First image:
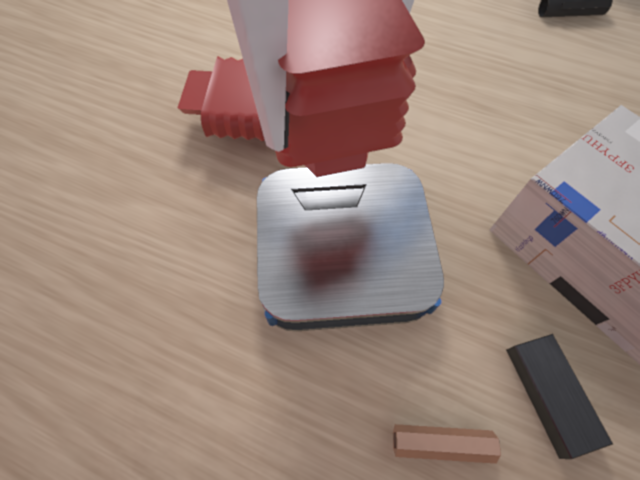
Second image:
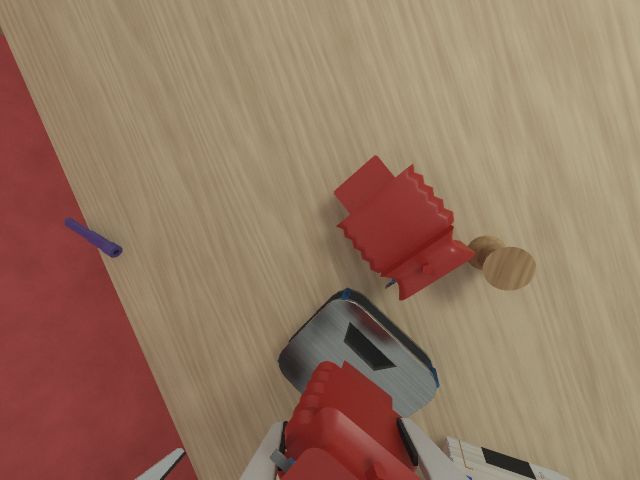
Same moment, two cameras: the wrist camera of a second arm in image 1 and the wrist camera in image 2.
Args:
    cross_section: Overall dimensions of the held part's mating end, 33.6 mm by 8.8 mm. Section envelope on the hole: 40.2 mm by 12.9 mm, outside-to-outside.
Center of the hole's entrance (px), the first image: x=329, y=197
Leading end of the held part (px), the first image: x=338, y=166
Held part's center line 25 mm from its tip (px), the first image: x=338, y=129
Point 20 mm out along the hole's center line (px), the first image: x=331, y=176
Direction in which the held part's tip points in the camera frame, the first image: [0.03, 0.49, 0.87]
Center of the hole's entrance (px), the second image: x=365, y=350
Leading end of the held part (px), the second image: x=363, y=382
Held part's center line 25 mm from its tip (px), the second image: x=358, y=415
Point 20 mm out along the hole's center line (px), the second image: x=361, y=368
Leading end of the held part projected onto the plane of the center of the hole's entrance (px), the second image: x=368, y=353
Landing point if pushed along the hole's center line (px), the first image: x=336, y=197
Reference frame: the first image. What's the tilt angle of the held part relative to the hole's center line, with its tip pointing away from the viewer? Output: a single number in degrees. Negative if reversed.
-3
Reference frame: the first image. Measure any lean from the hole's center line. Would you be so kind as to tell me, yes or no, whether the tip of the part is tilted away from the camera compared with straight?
No
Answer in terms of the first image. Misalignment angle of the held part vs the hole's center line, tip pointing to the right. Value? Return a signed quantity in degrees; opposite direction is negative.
2
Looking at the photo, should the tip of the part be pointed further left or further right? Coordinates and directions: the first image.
It should be pointed further left.
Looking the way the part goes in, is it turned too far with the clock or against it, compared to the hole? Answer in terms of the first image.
Against it
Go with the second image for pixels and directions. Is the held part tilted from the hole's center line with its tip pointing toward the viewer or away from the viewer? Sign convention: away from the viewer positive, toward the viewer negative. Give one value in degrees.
4
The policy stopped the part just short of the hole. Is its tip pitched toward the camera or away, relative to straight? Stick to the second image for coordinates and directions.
Its tip is pitched away from the camera.
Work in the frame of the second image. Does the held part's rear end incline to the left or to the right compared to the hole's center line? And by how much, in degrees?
0°
